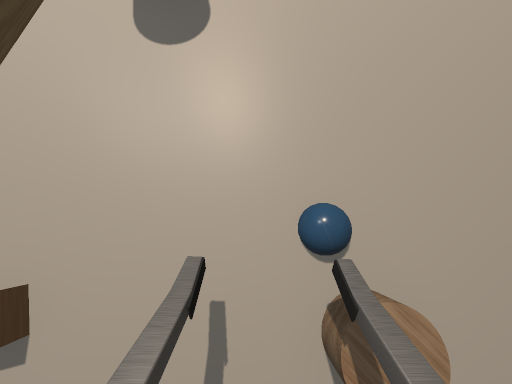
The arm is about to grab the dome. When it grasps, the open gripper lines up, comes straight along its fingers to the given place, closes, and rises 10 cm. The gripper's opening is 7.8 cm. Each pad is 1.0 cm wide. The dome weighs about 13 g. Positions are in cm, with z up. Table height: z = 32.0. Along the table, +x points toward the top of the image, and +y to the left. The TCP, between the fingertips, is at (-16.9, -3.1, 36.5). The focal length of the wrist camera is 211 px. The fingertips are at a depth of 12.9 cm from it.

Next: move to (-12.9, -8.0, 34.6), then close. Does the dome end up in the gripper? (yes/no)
no

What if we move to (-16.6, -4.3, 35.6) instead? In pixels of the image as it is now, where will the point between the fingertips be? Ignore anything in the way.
(286, 257)
